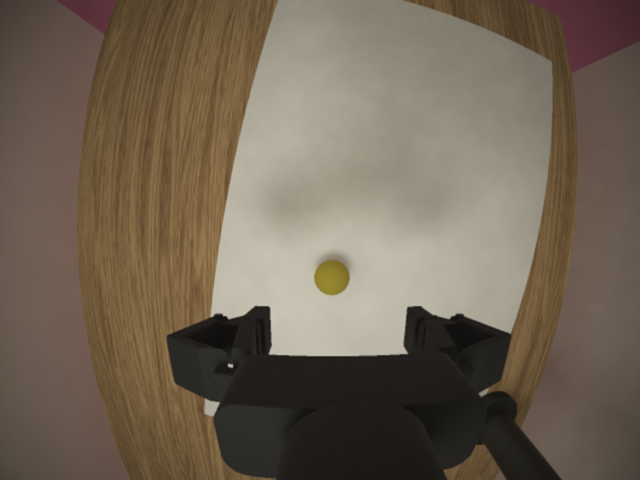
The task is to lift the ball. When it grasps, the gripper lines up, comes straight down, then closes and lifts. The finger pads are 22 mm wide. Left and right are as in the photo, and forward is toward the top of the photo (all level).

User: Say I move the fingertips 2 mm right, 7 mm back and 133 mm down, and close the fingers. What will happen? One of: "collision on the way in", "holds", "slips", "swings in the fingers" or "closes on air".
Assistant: slips

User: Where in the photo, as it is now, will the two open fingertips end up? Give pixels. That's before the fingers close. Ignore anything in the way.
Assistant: (294, 281) and (371, 281)

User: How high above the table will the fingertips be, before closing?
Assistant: 31 mm
